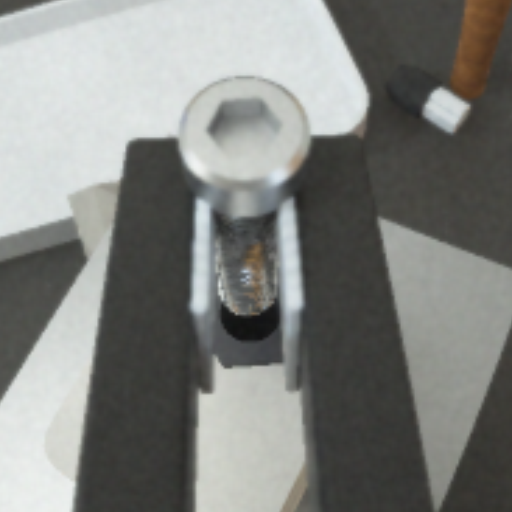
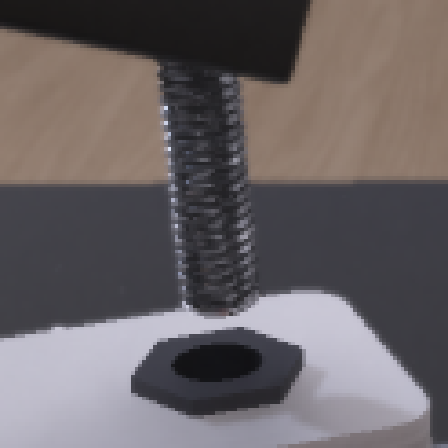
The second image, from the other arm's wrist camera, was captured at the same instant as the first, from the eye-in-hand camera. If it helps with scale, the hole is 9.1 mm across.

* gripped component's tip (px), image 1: (247, 290)
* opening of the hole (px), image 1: (250, 313)
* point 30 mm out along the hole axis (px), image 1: (237, 221)
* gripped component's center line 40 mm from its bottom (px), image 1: (244, 158)
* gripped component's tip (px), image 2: (220, 300)
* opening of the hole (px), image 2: (217, 362)
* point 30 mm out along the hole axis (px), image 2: (194, 66)
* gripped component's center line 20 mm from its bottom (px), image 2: (202, 108)
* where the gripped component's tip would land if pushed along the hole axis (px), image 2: (225, 358)
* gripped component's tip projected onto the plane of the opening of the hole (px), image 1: (249, 306)

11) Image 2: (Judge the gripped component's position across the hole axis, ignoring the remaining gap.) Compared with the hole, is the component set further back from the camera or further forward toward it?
Further back

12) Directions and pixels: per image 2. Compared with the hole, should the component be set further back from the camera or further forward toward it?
Further forward

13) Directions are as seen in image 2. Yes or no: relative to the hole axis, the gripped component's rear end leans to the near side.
yes

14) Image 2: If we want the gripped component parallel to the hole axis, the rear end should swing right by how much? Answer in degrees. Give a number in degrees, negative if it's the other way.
1

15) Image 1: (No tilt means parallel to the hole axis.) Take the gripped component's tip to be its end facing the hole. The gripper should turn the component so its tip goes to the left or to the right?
So the tip goes to the right.

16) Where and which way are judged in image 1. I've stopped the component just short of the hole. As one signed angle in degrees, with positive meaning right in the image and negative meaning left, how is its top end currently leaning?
2°
